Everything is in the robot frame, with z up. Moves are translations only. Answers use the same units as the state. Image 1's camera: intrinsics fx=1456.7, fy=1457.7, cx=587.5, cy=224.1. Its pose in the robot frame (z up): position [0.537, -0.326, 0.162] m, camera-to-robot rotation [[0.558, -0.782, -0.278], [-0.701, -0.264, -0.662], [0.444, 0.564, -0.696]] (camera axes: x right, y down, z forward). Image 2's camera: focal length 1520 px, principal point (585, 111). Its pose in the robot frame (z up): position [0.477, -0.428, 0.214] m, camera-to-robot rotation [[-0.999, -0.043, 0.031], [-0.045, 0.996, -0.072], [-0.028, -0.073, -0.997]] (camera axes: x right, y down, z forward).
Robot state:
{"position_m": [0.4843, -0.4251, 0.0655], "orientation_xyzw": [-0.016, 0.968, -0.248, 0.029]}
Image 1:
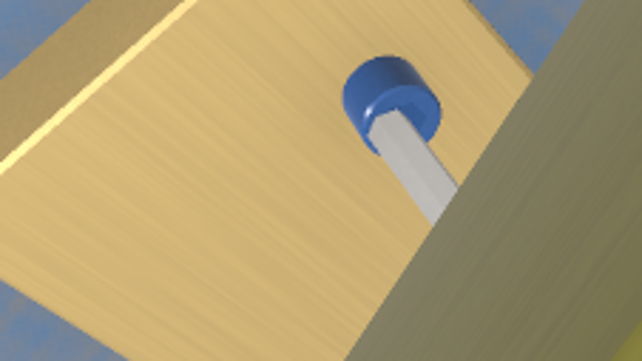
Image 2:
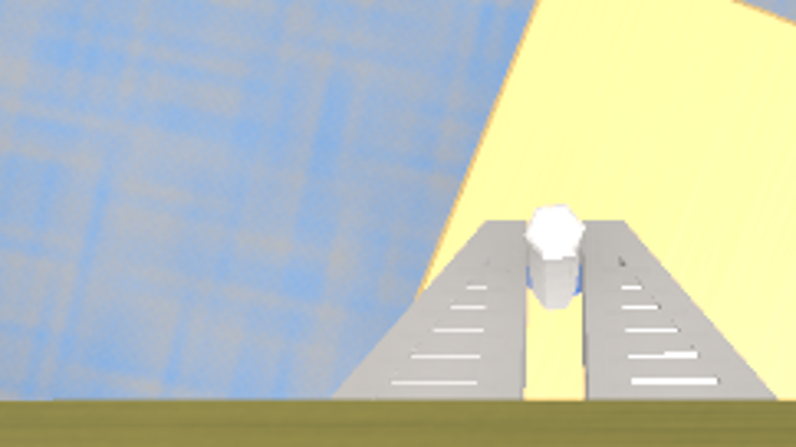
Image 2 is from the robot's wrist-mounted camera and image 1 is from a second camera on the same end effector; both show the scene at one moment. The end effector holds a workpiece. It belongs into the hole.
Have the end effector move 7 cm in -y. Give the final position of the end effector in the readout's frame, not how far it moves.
[0.4843, -0.4951, 0.0655]
